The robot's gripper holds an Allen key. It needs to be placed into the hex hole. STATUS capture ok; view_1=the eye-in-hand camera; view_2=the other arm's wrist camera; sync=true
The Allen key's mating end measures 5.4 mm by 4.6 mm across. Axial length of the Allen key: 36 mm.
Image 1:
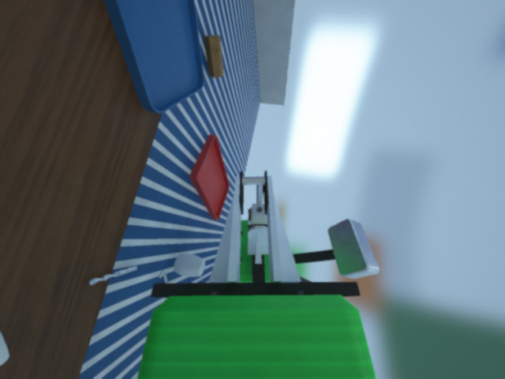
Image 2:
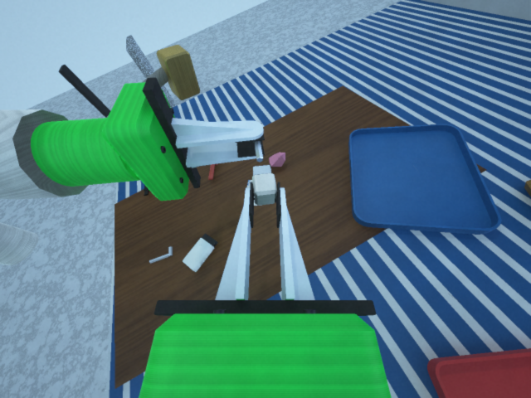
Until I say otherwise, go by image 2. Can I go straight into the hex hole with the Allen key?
Yes. It's lined up and straight, so slide it straight in.
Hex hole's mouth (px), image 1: (259, 209)
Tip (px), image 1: (259, 203)
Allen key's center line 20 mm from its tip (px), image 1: (260, 191)
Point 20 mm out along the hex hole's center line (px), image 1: (259, 198)
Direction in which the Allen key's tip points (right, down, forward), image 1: [0.01, 0.51, 0.86]
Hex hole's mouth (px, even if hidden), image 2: (261, 171)
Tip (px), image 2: (260, 159)
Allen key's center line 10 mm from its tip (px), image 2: (258, 150)
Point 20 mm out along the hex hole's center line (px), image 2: (258, 151)
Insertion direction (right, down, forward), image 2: [0.13, 0.84, -0.53]
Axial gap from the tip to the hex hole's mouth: 11 mm
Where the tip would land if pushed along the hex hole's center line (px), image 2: (261, 171)
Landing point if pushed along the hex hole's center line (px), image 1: (259, 209)
